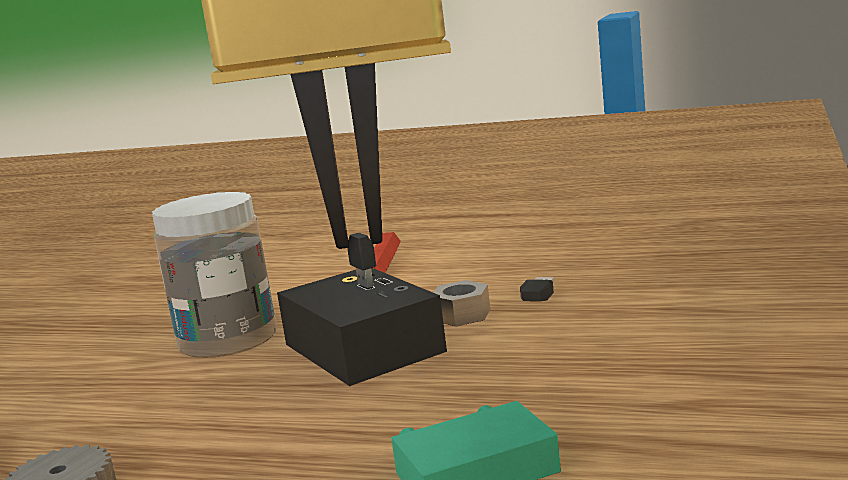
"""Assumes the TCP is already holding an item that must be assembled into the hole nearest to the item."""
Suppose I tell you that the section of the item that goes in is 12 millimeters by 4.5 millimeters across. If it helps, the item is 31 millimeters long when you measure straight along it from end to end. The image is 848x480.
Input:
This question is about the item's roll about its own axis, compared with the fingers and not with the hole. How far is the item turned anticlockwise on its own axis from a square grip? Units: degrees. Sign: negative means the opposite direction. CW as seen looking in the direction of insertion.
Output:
28

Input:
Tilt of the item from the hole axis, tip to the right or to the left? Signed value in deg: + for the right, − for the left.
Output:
0

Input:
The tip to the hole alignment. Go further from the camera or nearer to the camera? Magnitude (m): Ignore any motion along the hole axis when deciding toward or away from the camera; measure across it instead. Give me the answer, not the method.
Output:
Nearer, 0.0001 m

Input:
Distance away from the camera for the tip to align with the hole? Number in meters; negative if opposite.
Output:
-0.0001

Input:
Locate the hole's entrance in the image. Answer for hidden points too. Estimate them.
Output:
(366, 286)

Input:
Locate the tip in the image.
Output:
(365, 285)

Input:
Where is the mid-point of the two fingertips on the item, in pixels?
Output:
(359, 244)

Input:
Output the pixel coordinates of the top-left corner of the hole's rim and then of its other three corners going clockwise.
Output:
(357, 285), (364, 283), (374, 287), (367, 289)

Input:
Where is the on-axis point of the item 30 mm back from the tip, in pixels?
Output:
(358, 236)

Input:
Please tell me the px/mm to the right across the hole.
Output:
1.7

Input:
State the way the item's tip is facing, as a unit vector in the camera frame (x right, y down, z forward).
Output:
[0.12, 0.96, 0.27]

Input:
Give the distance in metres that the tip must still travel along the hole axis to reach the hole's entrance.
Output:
0.0008 m

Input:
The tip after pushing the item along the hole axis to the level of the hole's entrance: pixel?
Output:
(365, 286)

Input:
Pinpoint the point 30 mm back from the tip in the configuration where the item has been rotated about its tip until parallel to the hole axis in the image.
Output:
(358, 236)
